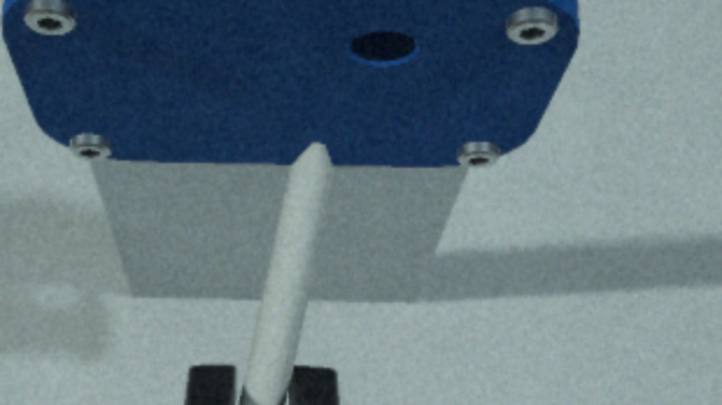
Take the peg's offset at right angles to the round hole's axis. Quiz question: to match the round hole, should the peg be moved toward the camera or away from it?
Toward it
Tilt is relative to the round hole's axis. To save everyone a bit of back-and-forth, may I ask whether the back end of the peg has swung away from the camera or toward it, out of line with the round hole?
Away
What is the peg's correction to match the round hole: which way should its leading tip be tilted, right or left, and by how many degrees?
Left, 12 degrees
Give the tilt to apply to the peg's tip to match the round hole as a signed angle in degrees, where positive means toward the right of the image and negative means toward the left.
-12°
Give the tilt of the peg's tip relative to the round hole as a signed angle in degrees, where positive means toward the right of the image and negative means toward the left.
+12°
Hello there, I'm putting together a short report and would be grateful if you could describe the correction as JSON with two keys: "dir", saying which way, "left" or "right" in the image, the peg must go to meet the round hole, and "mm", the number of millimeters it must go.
{"dir": "right", "mm": 6.4}
